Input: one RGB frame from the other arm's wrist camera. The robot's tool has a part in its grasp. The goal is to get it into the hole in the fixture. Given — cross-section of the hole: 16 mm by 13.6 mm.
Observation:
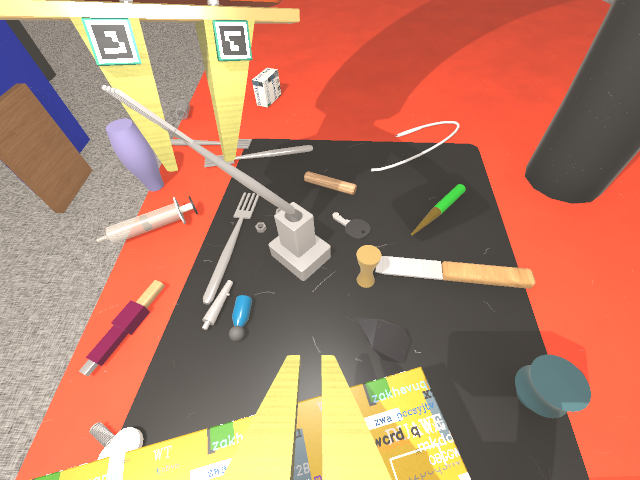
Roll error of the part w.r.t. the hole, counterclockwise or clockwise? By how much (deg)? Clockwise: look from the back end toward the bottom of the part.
Can't tell exactly from this view: somewhere between 2.0° clockwise and 27.0° counterclockwise. I'd look again from closer, or from another side.
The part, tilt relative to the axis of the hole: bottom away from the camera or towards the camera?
Away
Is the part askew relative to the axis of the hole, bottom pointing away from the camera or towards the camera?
Away
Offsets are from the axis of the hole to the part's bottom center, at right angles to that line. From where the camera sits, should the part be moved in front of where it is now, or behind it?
behind
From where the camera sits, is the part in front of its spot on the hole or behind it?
in front
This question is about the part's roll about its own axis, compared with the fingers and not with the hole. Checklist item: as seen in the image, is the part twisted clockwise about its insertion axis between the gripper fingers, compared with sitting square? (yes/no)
No
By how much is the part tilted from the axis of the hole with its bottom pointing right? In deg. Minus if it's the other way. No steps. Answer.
29.4
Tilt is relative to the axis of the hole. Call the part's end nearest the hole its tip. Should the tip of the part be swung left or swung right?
It should be swung left.
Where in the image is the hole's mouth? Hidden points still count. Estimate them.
(293, 215)
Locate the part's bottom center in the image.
(292, 211)
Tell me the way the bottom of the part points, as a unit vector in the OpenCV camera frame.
[0.49, 0.30, 0.82]
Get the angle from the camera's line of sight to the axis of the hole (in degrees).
43.7°
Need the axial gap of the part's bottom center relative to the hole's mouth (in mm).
11.6 mm
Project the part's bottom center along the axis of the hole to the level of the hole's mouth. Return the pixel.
(294, 221)
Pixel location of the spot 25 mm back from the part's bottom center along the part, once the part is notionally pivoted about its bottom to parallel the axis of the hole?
(288, 187)
